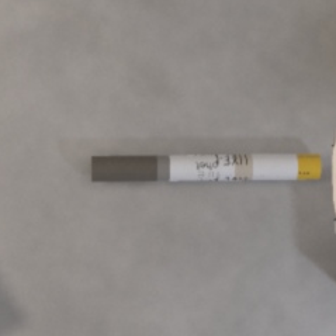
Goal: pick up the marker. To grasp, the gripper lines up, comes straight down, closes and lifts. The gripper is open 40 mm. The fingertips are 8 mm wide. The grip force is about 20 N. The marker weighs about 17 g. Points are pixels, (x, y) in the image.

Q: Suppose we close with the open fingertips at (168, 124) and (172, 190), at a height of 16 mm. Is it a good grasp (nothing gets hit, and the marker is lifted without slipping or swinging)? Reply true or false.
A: false
